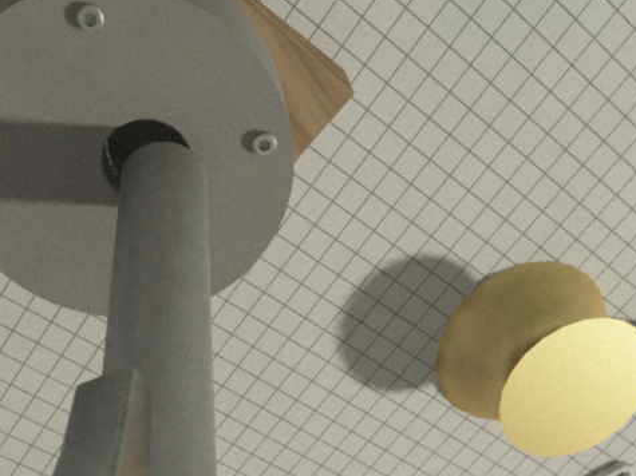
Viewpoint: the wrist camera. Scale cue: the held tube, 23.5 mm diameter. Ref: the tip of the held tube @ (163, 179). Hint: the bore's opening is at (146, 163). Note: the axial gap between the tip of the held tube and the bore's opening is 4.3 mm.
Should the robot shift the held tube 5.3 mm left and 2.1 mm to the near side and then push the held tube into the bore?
No. Tilt the held tube's rear end 7.0 degrees to the near side, pivoting on its tip. Then make that move, and slide it straight in.
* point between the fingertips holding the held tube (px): (155, 448)
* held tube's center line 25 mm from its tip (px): (162, 236)
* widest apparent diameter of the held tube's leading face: 85 px
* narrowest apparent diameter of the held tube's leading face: 73 px
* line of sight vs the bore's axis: 25.7 degrees
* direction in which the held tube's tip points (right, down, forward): [0.00, -0.75, 0.66]
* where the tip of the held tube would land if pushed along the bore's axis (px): (164, 172)
